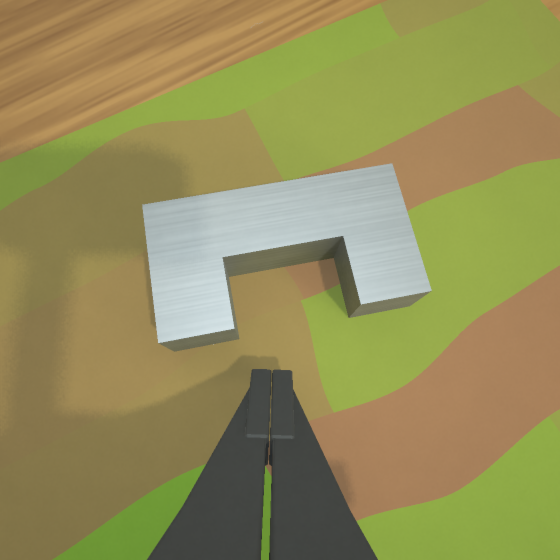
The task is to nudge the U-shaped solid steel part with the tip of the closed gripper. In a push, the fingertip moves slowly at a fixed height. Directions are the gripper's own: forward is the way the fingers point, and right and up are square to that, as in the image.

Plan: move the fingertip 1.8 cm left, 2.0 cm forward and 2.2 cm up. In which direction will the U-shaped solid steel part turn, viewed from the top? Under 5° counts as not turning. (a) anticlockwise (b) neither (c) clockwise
c

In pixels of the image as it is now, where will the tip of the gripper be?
(218, 285)
